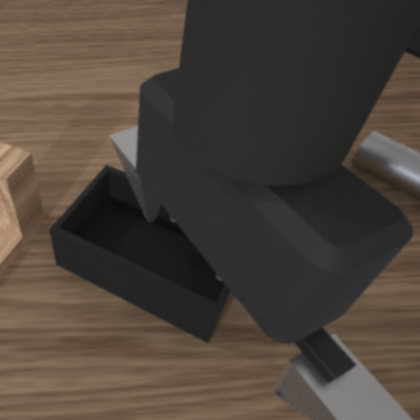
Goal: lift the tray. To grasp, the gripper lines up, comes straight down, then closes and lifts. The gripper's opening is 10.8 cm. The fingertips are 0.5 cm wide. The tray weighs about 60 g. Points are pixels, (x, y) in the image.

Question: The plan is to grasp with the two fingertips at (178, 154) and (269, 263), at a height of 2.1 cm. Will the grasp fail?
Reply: Yes
